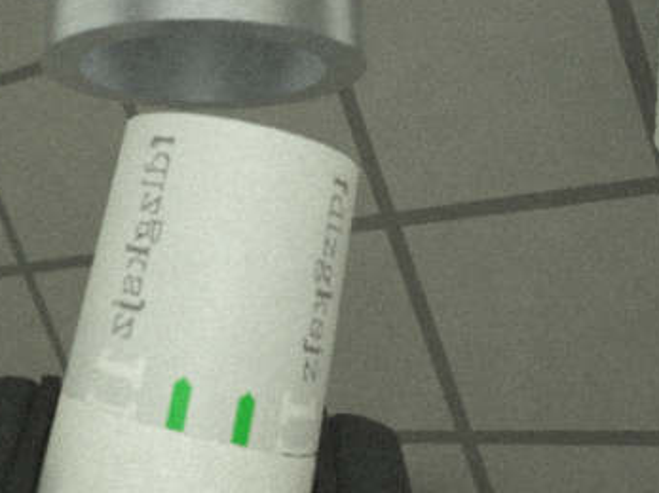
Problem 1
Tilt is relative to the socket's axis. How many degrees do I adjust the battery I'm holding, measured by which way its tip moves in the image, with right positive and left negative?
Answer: -11°
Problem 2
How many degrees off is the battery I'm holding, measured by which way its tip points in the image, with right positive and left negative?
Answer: 11°
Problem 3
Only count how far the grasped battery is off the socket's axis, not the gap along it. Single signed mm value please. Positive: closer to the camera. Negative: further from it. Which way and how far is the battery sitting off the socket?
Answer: -1.6
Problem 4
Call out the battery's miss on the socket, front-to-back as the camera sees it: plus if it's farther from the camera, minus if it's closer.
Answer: +1.6 mm
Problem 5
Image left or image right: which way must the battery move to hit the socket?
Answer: Image left
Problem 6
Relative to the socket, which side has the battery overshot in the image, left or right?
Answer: Right
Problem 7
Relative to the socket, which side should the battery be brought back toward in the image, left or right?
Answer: Left
